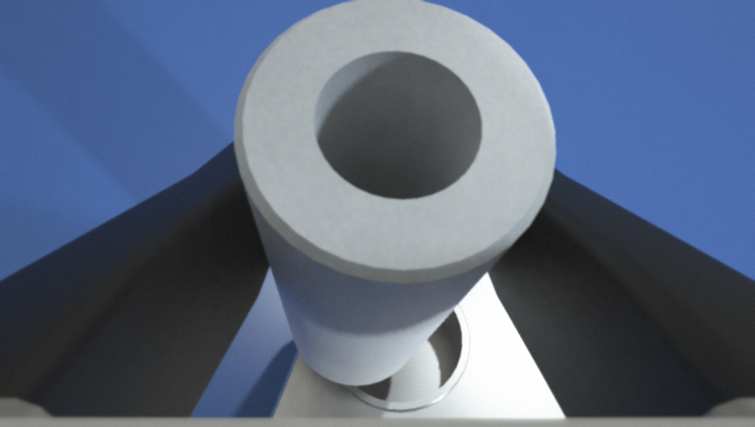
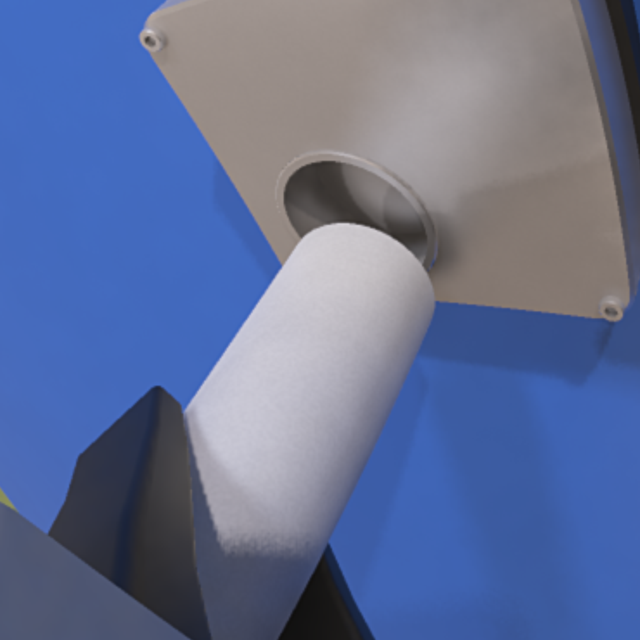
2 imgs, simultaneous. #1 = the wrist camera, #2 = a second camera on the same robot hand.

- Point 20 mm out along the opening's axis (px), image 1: (400, 311)
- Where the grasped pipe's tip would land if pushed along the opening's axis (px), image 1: (357, 328)
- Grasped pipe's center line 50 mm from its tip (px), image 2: (274, 443)
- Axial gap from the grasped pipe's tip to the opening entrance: 9.3 mm
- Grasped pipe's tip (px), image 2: (361, 287)

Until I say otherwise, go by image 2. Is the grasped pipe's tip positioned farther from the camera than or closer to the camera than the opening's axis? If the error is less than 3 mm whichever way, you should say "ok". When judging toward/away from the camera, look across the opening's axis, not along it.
Farther

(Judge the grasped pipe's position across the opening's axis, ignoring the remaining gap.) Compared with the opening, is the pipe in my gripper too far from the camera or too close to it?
It's too far from the camera.
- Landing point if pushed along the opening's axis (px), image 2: (376, 261)
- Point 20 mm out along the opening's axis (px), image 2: (318, 282)
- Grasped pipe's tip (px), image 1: (356, 317)

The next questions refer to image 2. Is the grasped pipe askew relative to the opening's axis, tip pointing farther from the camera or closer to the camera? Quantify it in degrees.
Farther, 10°

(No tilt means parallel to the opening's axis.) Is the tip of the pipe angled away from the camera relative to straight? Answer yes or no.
yes
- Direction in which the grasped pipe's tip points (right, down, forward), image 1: [-0.08, 0.36, 0.93]
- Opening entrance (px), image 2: (353, 224)
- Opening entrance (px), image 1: (398, 336)
